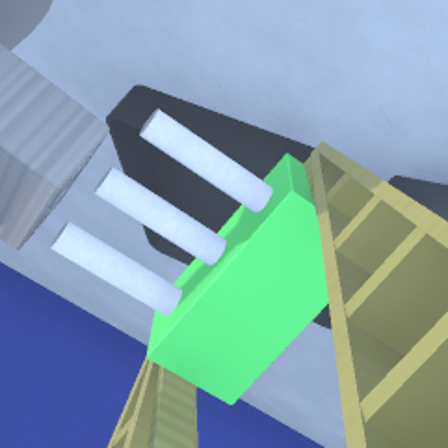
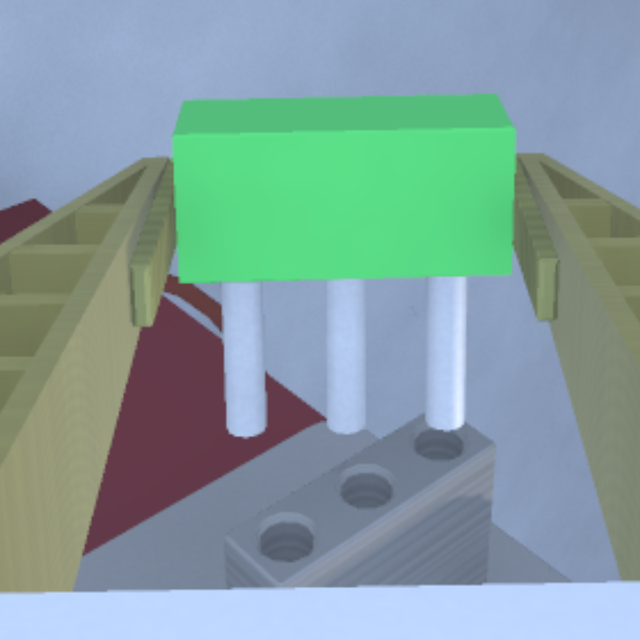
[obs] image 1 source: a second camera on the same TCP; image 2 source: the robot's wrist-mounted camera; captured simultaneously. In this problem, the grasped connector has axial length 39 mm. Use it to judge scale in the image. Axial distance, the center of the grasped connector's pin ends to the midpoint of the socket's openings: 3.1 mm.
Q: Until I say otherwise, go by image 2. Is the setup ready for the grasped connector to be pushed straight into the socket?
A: Not yet. Tilt the grasped connector's rear end 7.9° to the near side, pivoting on its leading end. Twist it 39.4° counterclockwise, as seen from its rear end. Move the grasped connector 2.5 mm right and 7.2 mm to the near side. Then slide it straight in.

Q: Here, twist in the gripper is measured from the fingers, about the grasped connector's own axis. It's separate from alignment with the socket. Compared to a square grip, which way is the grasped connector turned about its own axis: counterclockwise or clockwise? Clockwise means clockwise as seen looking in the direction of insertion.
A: counterclockwise
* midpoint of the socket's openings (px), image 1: [59, 196]
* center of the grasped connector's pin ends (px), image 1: [102, 179]
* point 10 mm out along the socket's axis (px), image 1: [116, 238]
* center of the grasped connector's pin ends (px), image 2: [346, 423]
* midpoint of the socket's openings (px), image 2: [366, 485]
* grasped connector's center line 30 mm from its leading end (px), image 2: [343, 190]
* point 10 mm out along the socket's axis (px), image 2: [367, 416]
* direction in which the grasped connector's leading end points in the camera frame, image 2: [0.01, 0.96, 0.27]
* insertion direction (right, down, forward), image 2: [-0.01, 0.92, 0.40]
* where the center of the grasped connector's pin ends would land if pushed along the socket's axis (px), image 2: [346, 443]
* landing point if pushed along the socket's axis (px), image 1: [86, 167]

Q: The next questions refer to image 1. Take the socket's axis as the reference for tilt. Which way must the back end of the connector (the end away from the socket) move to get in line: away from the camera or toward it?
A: Toward it

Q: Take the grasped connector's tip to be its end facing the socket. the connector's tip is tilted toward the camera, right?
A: yes

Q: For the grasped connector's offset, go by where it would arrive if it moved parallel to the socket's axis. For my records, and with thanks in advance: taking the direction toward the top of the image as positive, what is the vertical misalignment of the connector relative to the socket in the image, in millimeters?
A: +5.5 mm

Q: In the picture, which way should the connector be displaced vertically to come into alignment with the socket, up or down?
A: Down
